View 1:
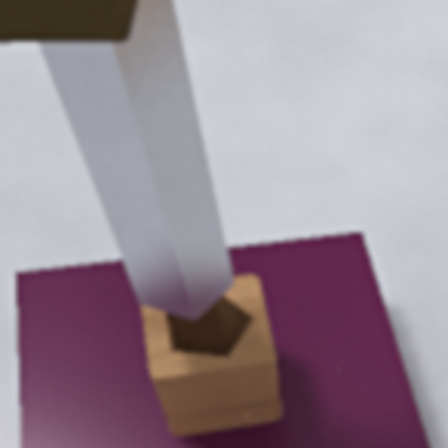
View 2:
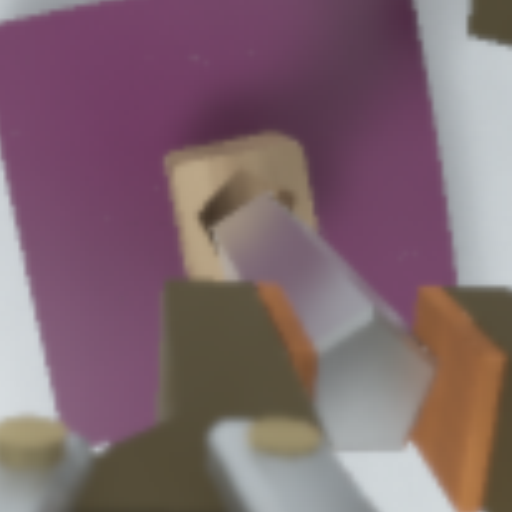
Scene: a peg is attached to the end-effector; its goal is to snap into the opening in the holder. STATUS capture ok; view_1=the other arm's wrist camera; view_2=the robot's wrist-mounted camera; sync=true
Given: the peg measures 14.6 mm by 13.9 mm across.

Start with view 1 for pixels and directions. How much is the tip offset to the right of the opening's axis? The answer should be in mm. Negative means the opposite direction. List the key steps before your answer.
Tip at x=186, y=287, opening at x=206, y=324
Gap along the axis ≈ 9.6 mm
Pushed straight in, it lands at x=195, y=326
Its miss has a component of 11.4 px left
Scale that way ≈ 6.06 px/mm
Offset = 11.4 / 6.06 = 1.9 mm
So: -1.9

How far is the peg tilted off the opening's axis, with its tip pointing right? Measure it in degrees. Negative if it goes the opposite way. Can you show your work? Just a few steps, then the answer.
Tip at x=186, y=287
30 mm back along its center line: x=135, y=119
If it were straight, that would be at x=145, y=117
The difference has a component of 9.7 px left
At about 8.46 px/mm, that's 9.7 / 8.46 = 1.1 mm
Its tail end leans asin(1.1 / 30) = 2° that way, so its tip points right
So: 2

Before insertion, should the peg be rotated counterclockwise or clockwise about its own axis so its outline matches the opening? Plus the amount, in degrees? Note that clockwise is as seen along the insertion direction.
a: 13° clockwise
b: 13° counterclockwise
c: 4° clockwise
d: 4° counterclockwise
b

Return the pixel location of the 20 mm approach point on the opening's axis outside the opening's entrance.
x=187, y=235

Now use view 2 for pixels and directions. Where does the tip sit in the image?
x=261, y=244

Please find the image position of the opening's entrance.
x=249, y=221

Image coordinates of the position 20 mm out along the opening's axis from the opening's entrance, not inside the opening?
x=269, y=245

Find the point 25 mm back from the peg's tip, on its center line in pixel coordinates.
x=294, y=289

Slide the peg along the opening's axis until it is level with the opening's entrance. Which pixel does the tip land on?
x=252, y=233

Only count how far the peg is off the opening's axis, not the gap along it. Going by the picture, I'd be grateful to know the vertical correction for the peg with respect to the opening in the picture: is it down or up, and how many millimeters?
Up, 1.8 mm

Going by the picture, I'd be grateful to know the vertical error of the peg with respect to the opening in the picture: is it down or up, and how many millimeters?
Down, 1.8 mm
